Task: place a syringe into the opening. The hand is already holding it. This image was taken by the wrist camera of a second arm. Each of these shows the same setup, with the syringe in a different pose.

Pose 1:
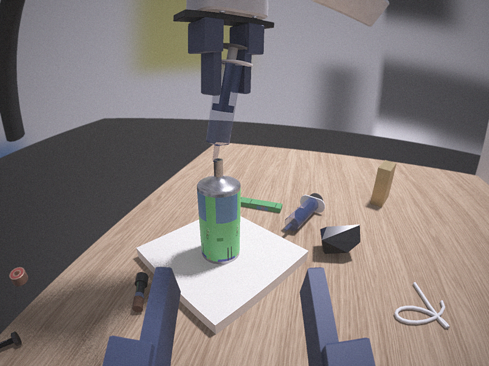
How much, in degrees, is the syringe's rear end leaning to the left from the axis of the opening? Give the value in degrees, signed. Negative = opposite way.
-9
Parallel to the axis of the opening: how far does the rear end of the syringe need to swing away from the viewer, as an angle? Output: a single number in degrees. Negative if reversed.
-5
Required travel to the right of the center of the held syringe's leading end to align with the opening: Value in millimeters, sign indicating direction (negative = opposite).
3.4
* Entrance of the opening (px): (218, 159)
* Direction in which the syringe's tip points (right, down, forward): [-0.17, 0.94, 0.31]
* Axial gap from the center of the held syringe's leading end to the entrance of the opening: 0.6 mm

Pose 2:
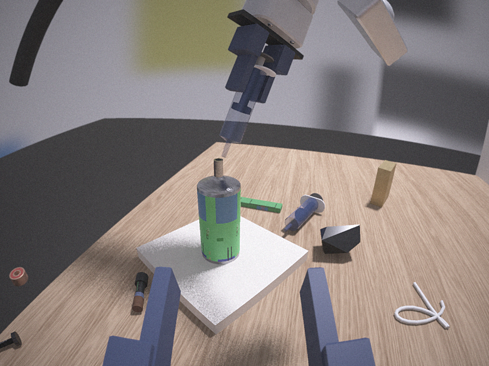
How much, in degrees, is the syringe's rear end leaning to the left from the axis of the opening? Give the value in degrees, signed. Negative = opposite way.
-20
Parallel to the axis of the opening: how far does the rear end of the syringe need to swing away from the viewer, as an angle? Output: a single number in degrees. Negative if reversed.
-13
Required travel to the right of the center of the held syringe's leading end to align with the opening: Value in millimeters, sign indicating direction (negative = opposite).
-5.1
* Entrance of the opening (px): (218, 159)
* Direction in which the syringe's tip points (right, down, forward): [-0.35, 0.92, 0.16]
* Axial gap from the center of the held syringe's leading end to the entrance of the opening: 1.1 mm

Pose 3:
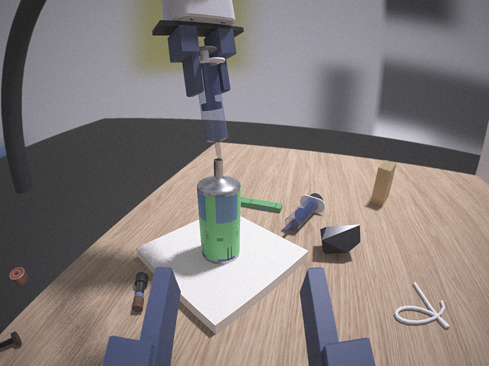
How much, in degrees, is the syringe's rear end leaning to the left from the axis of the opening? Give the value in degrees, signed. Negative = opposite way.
8
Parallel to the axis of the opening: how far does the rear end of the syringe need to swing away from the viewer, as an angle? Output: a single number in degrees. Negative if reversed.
-14
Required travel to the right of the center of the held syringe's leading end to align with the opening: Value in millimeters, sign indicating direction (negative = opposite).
-1.2
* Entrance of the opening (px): (218, 159)
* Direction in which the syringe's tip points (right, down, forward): [0.14, 0.97, 0.19]
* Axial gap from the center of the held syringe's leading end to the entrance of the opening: 1.3 mm

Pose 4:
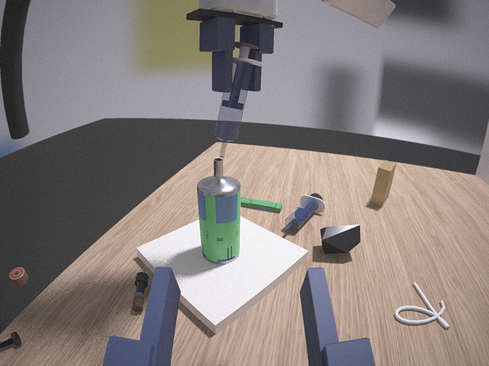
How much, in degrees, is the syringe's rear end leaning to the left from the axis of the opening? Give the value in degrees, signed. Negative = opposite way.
-12
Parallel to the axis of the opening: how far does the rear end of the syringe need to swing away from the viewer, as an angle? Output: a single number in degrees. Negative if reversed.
-6
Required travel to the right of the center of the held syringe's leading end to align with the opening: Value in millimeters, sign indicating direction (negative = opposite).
-3.4
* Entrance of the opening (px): (218, 159)
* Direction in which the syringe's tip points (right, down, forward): [-0.21, 0.93, 0.29]
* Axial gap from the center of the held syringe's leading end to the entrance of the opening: 3.1 mm

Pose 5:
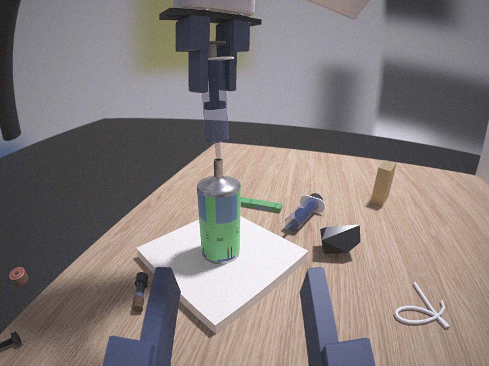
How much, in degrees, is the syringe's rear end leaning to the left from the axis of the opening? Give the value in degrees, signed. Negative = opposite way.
3
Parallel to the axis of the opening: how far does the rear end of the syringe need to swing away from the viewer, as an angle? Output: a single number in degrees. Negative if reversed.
-1
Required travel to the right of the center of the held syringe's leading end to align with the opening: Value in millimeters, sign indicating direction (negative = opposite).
-0.2
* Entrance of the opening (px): (218, 159)
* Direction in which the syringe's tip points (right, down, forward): [0.04, 0.92, 0.40]
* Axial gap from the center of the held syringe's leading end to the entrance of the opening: 2.1 mm
